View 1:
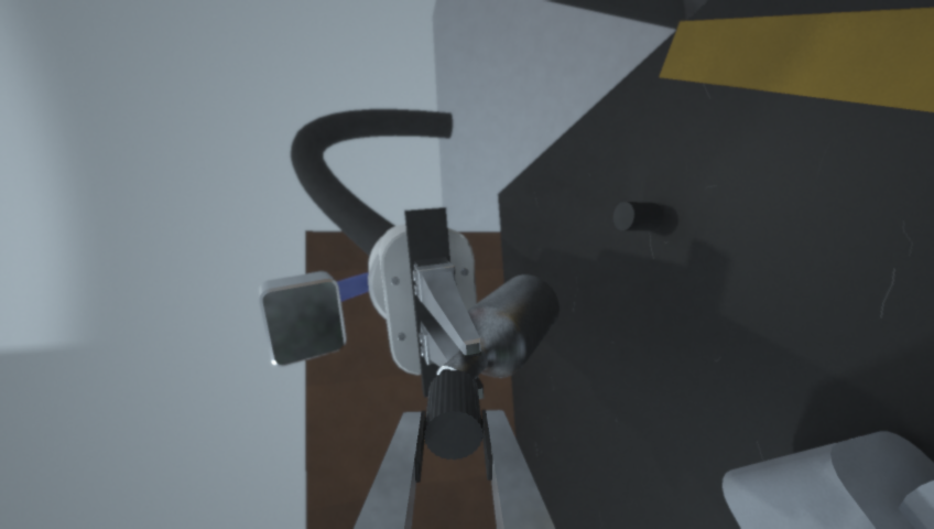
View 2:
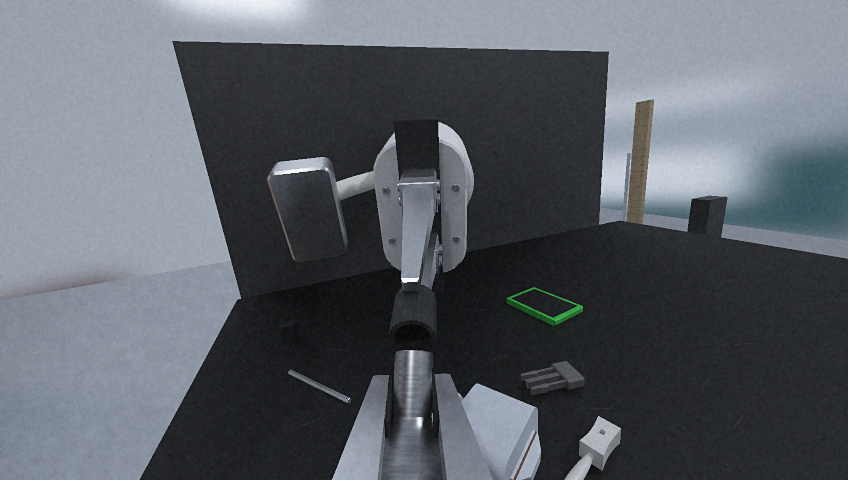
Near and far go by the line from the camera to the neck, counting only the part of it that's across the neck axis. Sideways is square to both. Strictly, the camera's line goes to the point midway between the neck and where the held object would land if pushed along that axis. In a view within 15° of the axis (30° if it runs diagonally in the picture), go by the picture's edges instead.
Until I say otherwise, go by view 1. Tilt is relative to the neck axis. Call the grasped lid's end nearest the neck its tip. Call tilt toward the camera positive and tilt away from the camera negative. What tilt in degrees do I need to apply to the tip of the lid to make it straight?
+22°
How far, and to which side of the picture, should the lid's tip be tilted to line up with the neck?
25° to the right
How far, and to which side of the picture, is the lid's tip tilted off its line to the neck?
25° to the left
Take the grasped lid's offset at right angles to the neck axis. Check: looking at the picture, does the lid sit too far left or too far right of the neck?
Too far right
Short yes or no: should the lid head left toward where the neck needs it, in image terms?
Yes
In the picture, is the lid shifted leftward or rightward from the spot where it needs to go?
It's shifted rightward.
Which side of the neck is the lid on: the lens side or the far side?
the lens side
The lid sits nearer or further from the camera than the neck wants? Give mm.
Nearer, 3.8 mm.
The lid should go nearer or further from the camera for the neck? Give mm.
Further, 3.8 mm.
